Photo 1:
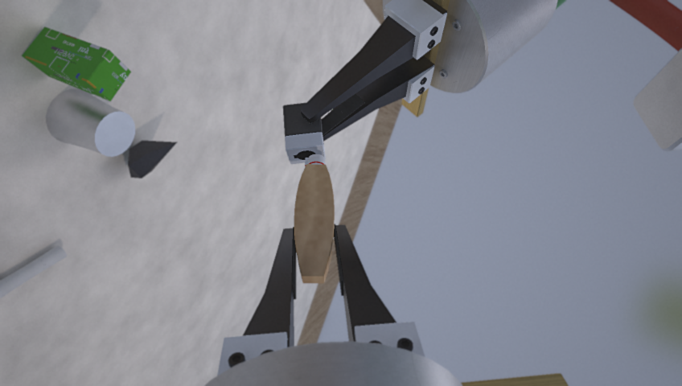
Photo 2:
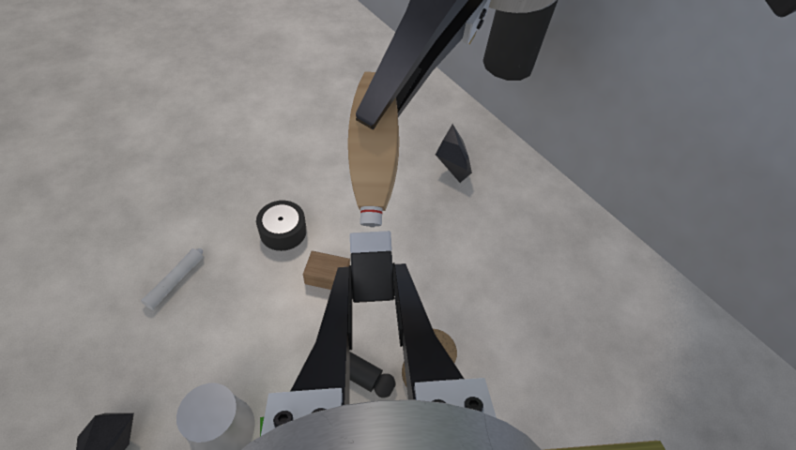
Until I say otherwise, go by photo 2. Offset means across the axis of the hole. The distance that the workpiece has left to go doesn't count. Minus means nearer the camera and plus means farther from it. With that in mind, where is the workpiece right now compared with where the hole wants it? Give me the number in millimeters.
-4.6 mm

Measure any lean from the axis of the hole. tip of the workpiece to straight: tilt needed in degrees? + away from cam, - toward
+6°

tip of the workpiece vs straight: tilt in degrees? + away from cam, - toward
-6°

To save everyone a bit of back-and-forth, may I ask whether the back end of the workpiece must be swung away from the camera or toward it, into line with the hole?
Toward

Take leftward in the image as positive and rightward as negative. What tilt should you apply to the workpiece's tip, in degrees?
-6°

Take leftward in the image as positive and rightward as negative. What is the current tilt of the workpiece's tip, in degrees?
6°

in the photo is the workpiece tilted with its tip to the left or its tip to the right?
left
